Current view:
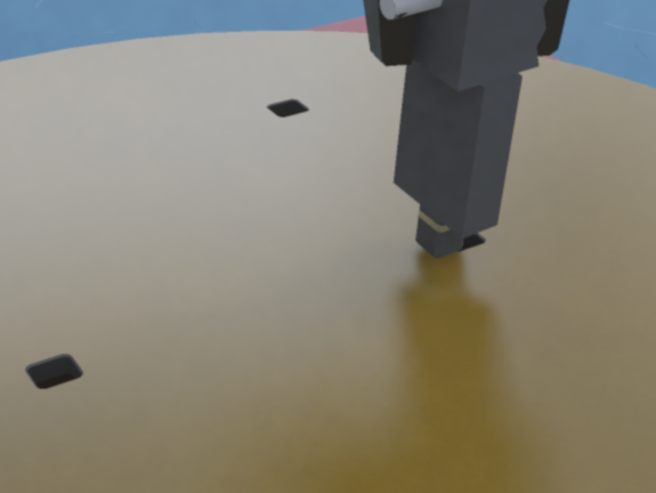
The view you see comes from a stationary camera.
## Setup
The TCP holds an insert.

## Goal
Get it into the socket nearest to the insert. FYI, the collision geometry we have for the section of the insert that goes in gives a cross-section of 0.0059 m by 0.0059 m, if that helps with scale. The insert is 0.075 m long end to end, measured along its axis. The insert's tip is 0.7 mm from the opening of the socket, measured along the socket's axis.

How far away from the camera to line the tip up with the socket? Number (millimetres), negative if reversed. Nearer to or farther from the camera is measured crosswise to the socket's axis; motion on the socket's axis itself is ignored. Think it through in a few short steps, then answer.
Tip at (438, 244), socket at (460, 238)
Gap along the axis ≈ 0.7 mm
Pushed straight in, it lands at (438, 248)
Its miss has a component of 10.6 px towards the camera
Scale that way ≈ 3.21 px/mm
Offset = 10.6 / 3.21 = 3.3 mm
Answer: 3.3
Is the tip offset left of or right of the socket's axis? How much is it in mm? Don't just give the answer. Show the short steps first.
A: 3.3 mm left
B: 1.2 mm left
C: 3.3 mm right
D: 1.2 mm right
Tip at (438, 244), socket at (460, 238)
Gap along the axis ≈ 0.7 mm
Pushed straight in, it lands at (438, 248)
Its miss has a component of 21.0 px left
Scale that way ≈ 6.29 px/mm
Offset = 21.0 / 6.29 = 3.3 mm
Answer: A
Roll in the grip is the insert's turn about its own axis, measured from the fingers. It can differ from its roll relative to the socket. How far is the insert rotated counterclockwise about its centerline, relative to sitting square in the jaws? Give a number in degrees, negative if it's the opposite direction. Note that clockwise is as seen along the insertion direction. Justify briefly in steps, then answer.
Across its tip, its midline runs from (424, 250) to (453, 239)
Square in the fingers, that would run from (421, 246) to (456, 242)
So it's rolled about 21° counterclockwise
Answer: 21
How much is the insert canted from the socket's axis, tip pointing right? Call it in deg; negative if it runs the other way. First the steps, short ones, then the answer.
Tip at (438, 244)
30 mm back along its center line: (461, 77)
If it were straight, that would be at (442, 68)
The difference has a component of 19.7 px right
At about 6.88 px/mm, that's 19.7 / 6.88 = 2.9 mm
Its upper end leans asin(2.9 / 30) = 6° that way, so its tip points left
Answer: -6
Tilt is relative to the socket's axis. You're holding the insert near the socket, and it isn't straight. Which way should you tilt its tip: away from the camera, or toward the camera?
toward
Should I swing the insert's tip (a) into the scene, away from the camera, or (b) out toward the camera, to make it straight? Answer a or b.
b
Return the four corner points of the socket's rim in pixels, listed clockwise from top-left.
(433, 235), (464, 225), (487, 241), (454, 252)
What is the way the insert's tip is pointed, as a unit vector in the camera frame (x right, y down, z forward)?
[-0.09, 0.79, 0.60]
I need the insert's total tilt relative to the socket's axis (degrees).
8 degrees
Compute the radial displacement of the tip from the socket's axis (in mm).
4.7 mm
